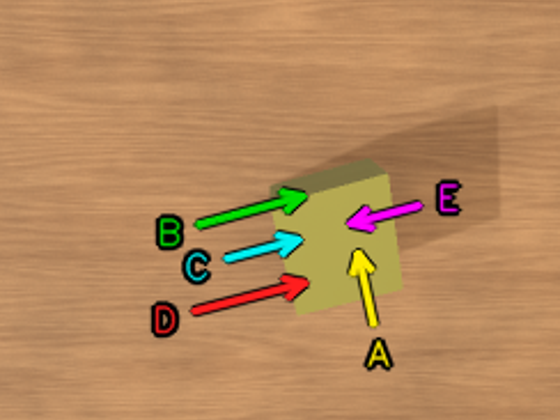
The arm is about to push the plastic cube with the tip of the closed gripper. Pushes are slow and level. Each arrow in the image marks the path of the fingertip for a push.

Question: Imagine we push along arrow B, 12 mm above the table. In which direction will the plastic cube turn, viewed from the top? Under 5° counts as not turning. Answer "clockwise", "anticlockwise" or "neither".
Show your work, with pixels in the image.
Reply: The push goes from [198, 224] to [302, 196].
In the image, it goes mostly right.
The center of mass is at [333, 235]. Projected to the push's height, it's at [331, 229].
The push's line passes above the center of mass.
Pushing right, above the center of mass, turns it clockwise.
Answer: clockwise
